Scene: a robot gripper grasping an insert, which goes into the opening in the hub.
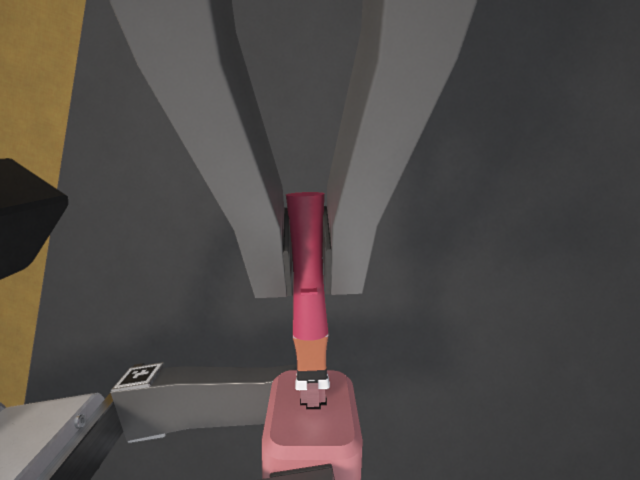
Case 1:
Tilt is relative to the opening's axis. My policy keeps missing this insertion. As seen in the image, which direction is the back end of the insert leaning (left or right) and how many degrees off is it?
Left, 3 degrees

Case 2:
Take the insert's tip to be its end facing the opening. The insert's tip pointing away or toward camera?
away

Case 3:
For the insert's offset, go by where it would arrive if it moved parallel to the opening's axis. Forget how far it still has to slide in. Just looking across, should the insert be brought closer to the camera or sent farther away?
farther away
